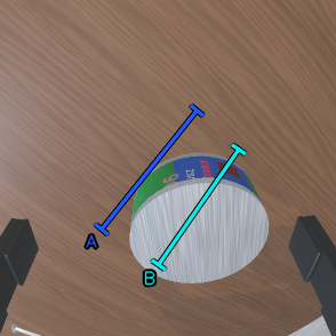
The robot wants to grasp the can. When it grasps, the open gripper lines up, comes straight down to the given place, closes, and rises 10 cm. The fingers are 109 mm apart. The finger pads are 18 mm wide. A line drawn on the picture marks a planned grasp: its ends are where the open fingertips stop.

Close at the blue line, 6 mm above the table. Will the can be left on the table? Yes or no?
Yes
